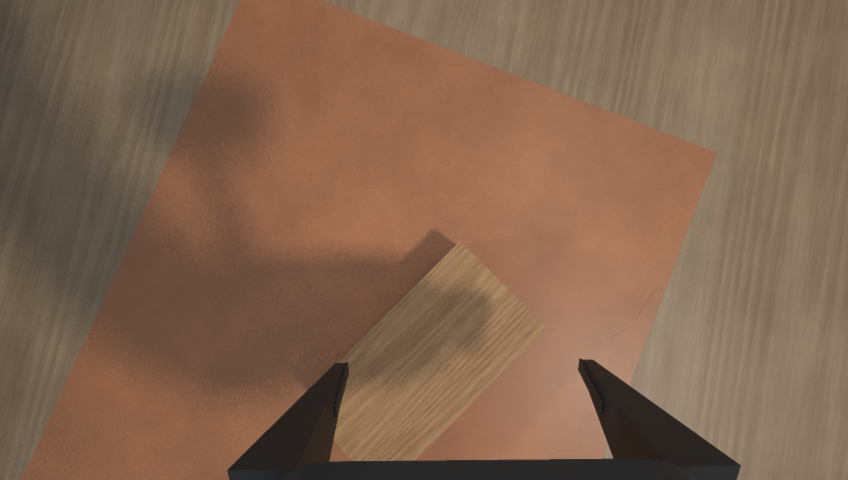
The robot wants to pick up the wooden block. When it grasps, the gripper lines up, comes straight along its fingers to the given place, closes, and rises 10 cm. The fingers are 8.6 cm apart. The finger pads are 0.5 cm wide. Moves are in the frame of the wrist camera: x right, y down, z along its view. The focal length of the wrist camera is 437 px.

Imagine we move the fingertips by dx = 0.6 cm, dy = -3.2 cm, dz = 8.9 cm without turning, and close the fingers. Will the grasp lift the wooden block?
No.
